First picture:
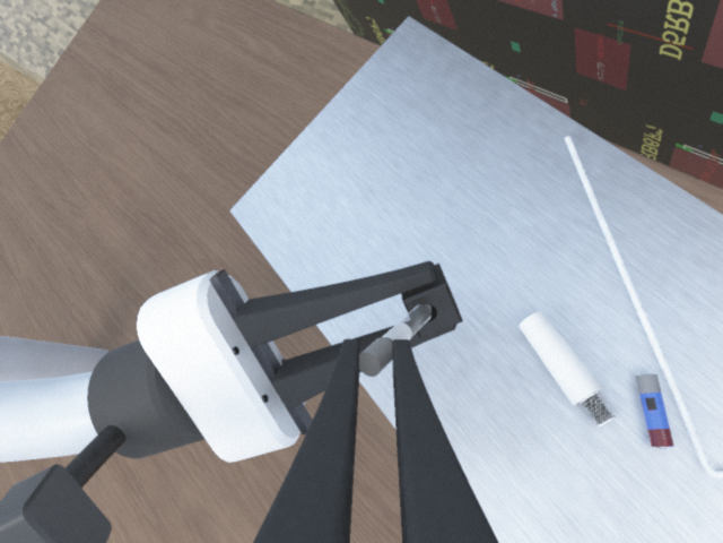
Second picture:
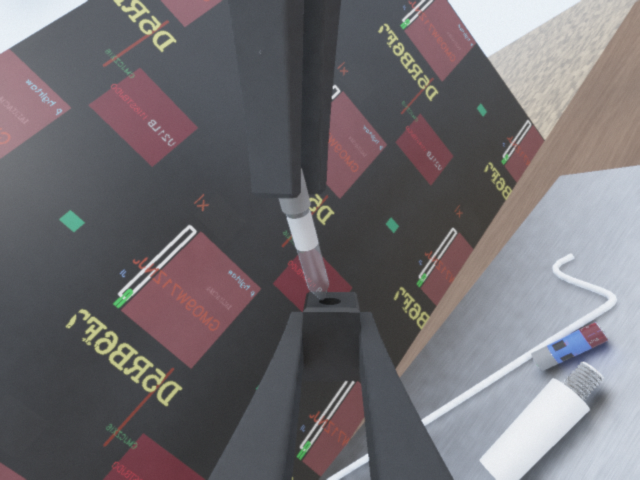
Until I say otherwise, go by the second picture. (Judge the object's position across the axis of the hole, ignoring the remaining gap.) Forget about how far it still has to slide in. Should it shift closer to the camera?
Yes
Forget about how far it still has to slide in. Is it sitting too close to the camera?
No
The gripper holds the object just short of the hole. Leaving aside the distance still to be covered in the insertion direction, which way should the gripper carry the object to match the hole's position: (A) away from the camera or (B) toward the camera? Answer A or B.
B
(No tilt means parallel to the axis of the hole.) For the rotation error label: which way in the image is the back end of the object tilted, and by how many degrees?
Left, 11.0°
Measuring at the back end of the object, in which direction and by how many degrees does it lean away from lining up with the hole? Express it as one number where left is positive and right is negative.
+11.0°
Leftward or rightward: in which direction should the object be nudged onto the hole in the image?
Rightward
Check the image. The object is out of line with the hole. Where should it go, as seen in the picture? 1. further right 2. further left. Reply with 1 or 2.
1
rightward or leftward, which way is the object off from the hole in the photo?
leftward
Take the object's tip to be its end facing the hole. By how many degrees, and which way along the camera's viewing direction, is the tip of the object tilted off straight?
26.4° away from the camera
